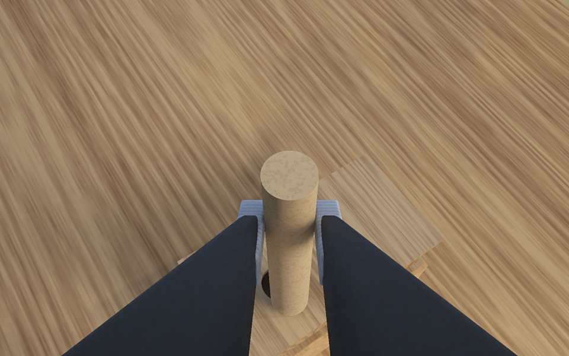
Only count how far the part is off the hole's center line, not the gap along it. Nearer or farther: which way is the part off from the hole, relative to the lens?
Nearer

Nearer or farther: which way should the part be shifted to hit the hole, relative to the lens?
Farther

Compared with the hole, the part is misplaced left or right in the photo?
Right

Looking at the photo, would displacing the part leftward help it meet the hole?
Yes

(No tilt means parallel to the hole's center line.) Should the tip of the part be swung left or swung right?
It should be swung left.

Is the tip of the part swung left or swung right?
It's swung right.

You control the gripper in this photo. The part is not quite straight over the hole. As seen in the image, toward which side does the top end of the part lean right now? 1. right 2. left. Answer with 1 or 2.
2
